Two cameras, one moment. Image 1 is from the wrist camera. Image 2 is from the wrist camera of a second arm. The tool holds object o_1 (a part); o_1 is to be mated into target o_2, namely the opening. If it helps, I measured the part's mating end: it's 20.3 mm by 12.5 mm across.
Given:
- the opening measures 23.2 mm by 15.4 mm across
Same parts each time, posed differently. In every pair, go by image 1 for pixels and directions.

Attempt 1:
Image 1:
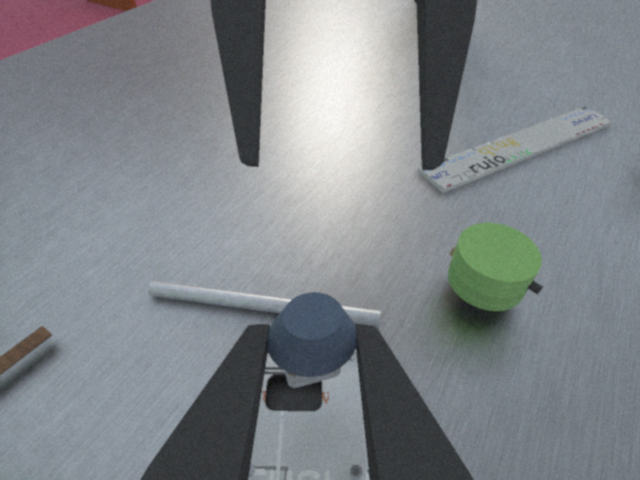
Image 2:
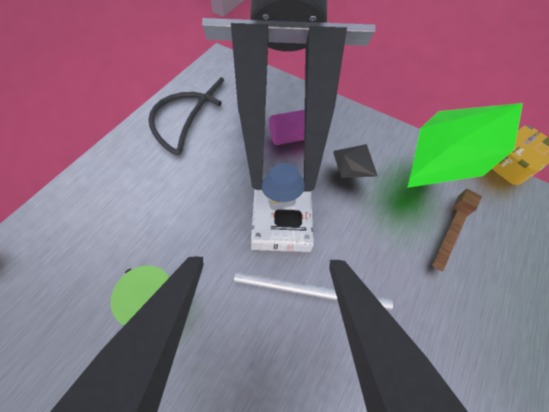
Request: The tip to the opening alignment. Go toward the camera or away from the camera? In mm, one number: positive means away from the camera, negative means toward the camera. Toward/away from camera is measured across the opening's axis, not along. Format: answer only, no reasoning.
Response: 2.2
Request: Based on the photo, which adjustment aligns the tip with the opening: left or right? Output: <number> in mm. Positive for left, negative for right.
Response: 7.3
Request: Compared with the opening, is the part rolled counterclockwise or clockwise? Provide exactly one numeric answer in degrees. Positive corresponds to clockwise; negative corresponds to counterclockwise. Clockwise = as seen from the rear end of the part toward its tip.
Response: -17

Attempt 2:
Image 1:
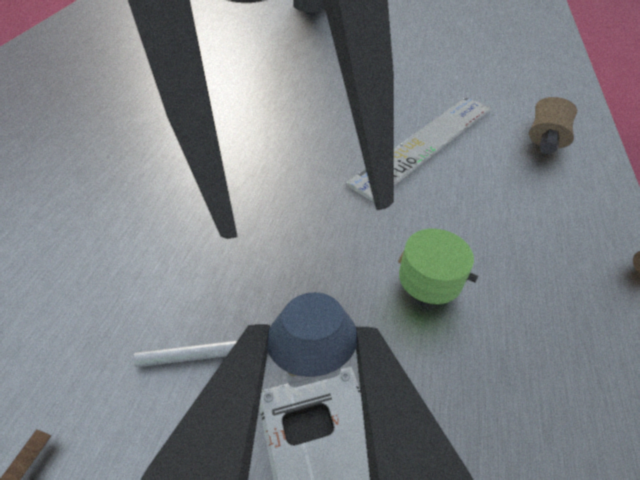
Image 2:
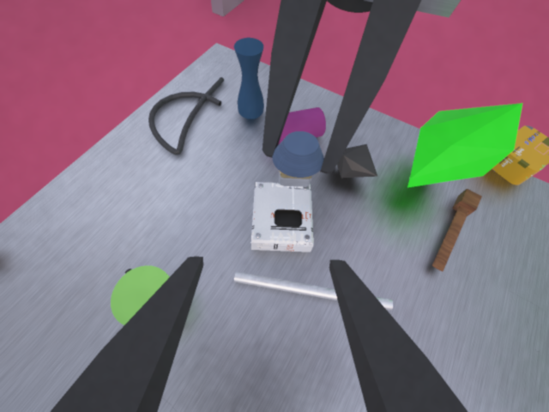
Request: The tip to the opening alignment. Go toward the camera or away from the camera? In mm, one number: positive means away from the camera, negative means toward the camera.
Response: 0.1
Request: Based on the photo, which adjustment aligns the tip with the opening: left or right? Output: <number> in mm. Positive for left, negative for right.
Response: 1.2
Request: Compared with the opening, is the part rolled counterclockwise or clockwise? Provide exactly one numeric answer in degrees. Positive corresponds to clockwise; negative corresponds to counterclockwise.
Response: 0

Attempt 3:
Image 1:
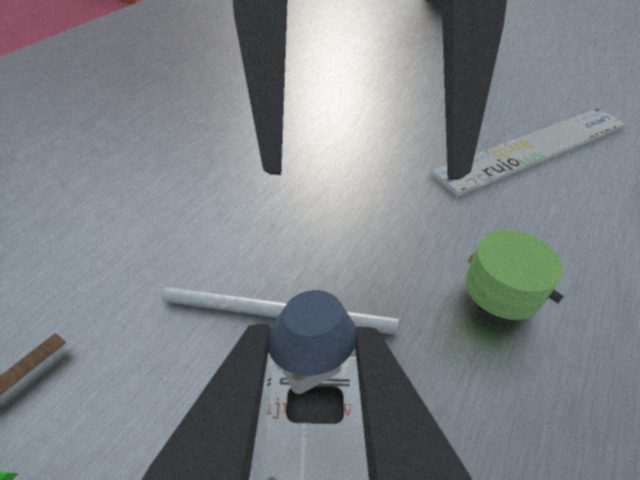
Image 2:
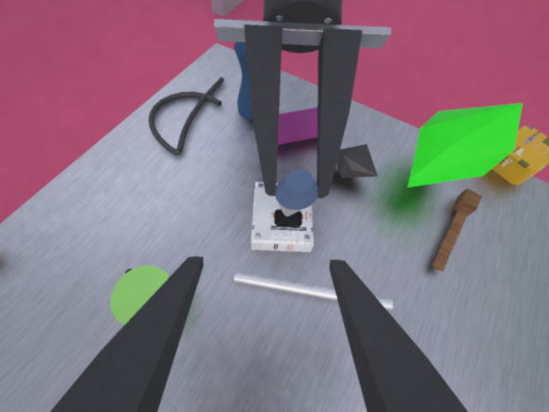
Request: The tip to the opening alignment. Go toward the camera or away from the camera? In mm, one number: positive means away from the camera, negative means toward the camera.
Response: -1.8
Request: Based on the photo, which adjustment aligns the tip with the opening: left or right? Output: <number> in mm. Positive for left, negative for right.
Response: -1.7
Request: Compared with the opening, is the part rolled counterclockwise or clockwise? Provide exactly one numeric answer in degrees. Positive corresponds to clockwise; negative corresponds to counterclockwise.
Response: -31
